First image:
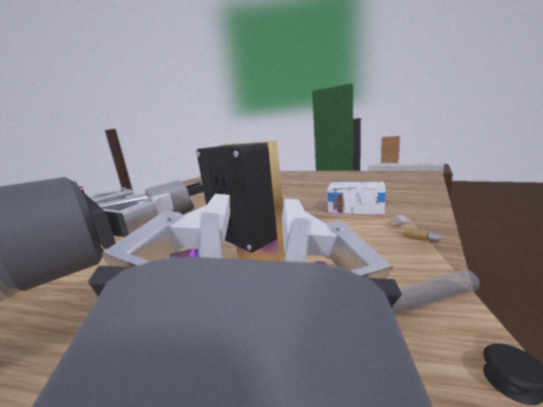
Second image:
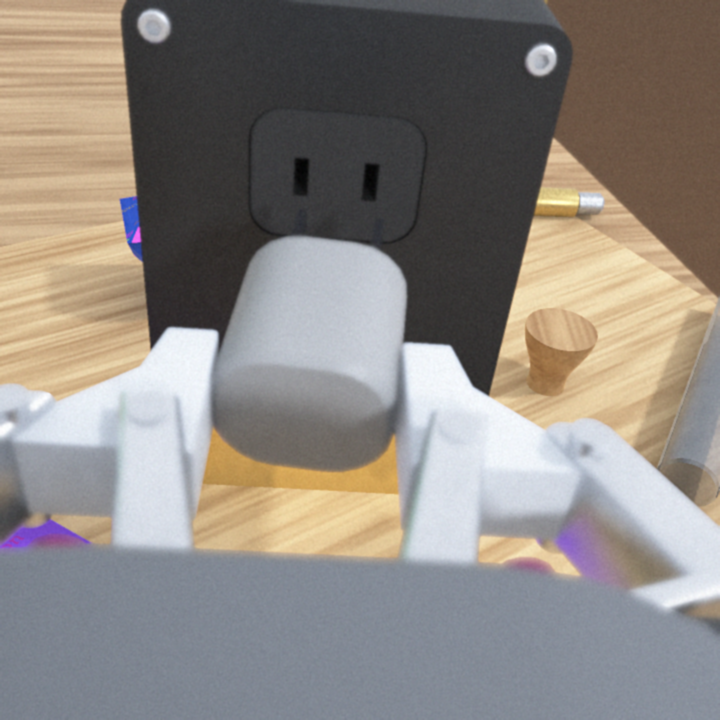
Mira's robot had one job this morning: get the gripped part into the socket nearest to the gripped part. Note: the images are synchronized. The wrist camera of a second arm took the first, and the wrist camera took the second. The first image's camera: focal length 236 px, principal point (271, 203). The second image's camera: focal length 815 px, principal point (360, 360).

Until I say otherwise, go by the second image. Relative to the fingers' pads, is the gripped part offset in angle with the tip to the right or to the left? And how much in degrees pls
5.6° right
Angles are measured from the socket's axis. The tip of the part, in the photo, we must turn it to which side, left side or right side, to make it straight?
left
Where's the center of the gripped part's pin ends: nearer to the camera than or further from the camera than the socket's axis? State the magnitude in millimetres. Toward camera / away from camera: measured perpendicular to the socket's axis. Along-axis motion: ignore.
0.5 mm further
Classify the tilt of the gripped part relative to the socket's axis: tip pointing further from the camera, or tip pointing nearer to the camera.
nearer
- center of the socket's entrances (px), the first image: (220, 181)
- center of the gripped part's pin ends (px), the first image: (204, 186)
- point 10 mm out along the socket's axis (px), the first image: (210, 183)
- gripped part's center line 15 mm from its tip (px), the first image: (187, 191)
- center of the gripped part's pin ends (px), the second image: (339, 228)
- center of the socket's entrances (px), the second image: (335, 179)
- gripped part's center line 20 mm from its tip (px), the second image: (324, 302)
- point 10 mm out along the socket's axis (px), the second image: (335, 206)
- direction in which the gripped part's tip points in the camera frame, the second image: [0.09, -0.67, 0.74]
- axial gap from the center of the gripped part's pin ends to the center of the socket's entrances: 16.9 mm
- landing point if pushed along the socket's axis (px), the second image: (340, 182)
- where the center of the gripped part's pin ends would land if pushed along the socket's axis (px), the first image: (220, 181)
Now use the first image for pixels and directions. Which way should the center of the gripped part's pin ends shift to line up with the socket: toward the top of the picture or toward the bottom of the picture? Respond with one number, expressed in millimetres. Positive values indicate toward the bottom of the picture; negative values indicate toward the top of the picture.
-0.7
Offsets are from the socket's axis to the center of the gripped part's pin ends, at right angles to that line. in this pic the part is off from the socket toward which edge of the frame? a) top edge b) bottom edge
b
